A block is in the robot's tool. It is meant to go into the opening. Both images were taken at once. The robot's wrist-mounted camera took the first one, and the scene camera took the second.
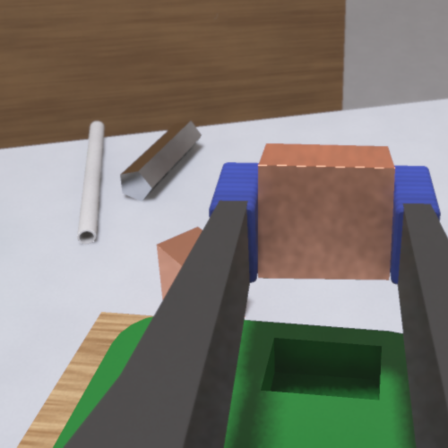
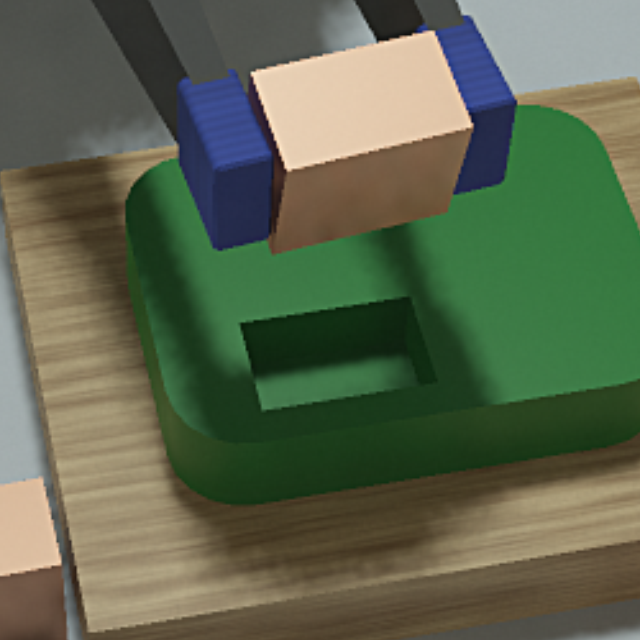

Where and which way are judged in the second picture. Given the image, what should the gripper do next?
Tilt the block's top 4.1 degrees to the left and 10.7 degrees away from the viewer, pivoting on its bottom. Roll it 5.8 degrees clockwise, as seen from its top. Shift the block 1 mm to the right and 4 mm toward the viewer. Then slide it straight in.
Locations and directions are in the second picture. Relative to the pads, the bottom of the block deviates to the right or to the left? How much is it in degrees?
0.3 degrees right
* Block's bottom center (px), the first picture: (324, 261)
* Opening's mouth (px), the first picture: (323, 367)
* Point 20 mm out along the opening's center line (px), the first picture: (325, 297)
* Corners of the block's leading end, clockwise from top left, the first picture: (265, 245), (383, 247), (389, 280), (257, 278)
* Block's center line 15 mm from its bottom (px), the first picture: (326, 191)
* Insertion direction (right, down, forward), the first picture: [-0.04, 0.91, 0.42]
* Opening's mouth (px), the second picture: (337, 352)
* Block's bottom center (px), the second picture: (342, 186)
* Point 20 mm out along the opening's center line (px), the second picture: (344, 266)
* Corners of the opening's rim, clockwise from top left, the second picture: (239, 322), (409, 296), (438, 382), (262, 410)
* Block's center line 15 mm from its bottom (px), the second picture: (354, 129)
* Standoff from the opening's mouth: 32 mm
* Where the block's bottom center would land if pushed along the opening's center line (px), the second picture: (331, 330)
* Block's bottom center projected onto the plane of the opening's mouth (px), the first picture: (321, 381)
